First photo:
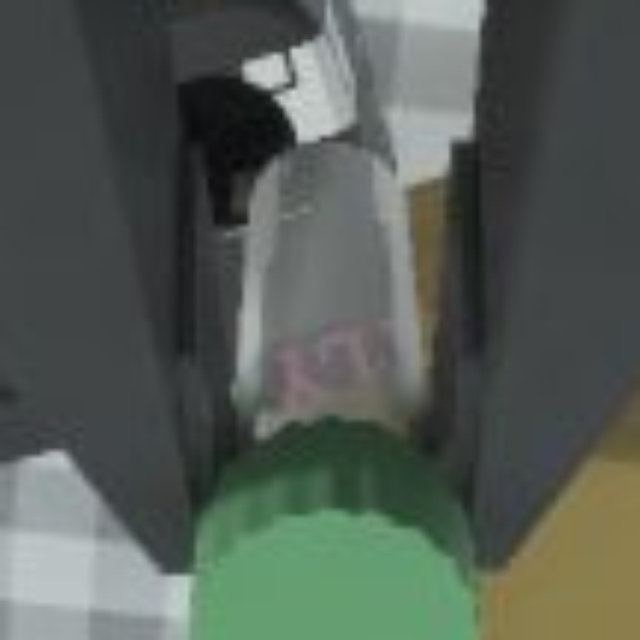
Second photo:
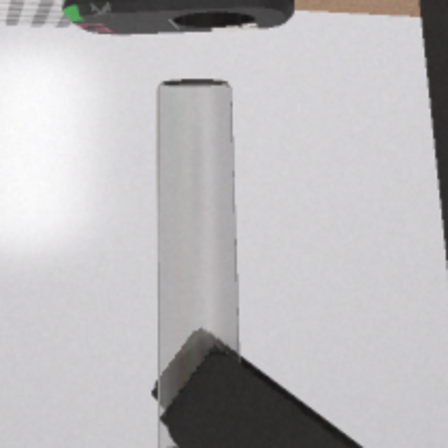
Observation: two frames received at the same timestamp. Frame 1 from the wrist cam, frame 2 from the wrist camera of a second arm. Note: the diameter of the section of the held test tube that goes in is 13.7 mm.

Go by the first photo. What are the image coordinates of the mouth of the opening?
[219, 153]

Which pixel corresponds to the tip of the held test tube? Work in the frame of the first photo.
[327, 213]

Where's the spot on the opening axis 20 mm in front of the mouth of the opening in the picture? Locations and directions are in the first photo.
[210, 230]

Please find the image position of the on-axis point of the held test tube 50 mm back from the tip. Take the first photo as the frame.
[331, 467]

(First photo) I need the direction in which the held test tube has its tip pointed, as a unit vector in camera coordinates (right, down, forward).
[0.00, -0.50, 0.87]

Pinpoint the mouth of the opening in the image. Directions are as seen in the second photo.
[214, 20]

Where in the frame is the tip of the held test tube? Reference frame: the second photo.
[194, 83]

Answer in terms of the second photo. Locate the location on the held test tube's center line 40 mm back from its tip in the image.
[198, 322]

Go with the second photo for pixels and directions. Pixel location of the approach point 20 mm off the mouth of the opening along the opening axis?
[217, 137]

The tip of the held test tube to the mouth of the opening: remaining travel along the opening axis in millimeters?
10 mm

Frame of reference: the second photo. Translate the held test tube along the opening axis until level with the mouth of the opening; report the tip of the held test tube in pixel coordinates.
[193, 30]

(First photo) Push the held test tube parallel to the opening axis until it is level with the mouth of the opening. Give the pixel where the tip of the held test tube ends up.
[327, 176]

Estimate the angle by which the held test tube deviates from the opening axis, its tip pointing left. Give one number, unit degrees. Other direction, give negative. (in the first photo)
0.0

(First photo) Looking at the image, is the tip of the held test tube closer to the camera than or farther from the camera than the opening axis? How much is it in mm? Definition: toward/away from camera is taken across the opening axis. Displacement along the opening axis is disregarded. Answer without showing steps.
farther, 2 mm

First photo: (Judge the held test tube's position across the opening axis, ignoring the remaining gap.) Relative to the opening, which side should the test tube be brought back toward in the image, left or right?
Left

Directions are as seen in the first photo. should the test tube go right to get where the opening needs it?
no
